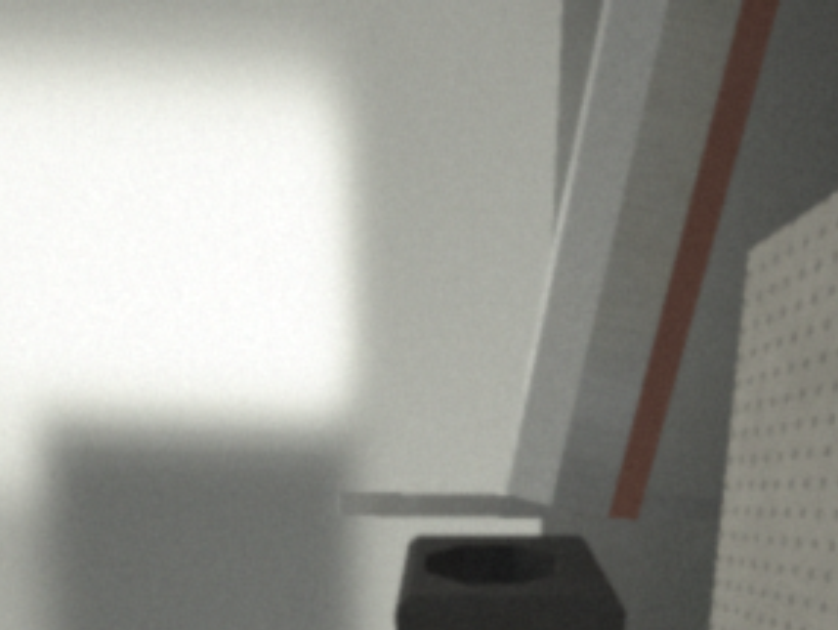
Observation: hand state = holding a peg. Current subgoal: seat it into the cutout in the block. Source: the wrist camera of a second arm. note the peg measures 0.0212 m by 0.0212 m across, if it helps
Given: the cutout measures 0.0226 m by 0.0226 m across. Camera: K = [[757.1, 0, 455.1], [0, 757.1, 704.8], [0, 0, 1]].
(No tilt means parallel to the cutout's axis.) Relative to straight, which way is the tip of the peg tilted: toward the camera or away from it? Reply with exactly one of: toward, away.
toward
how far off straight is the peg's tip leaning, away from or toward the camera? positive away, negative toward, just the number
-8°
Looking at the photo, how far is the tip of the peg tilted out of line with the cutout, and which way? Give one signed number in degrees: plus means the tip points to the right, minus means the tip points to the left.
-10°
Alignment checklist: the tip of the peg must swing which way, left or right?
right
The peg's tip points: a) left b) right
a
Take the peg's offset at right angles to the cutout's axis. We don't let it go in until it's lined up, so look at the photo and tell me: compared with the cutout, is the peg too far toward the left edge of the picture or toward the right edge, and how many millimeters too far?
Toward the right edge, 12 mm
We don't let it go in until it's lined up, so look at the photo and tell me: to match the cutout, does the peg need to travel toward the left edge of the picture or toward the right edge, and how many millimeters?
Toward the left edge, 12 mm
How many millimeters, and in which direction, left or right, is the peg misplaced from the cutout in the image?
12 mm, right
